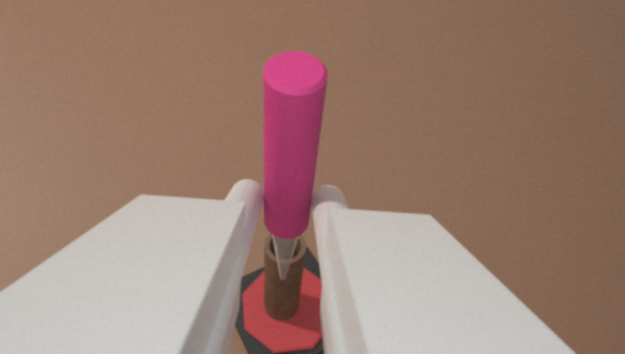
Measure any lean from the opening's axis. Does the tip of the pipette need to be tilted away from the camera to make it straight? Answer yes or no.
no
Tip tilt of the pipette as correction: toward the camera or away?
As correction, the tip should be tilted 3° toward the camera.
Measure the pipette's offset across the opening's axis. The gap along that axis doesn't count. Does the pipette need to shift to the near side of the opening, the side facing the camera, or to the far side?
far
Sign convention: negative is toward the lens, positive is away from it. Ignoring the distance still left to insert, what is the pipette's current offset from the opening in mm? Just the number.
-15
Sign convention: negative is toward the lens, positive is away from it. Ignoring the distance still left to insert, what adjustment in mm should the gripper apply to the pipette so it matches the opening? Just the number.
15
